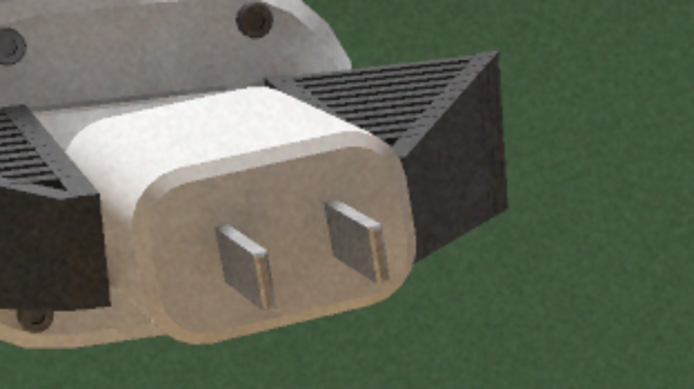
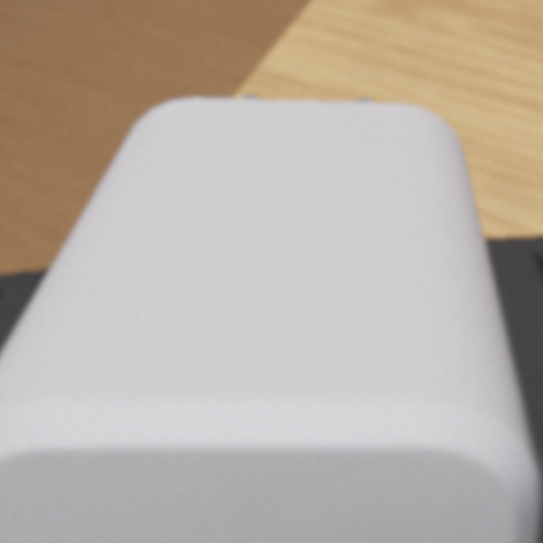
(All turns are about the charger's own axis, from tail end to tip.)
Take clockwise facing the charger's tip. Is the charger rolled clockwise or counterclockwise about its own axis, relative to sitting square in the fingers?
counterclockwise
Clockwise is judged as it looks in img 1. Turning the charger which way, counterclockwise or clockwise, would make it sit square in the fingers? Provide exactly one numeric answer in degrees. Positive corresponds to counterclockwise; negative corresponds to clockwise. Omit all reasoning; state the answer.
-5
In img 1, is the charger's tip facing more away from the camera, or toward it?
toward
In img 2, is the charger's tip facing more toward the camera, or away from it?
away
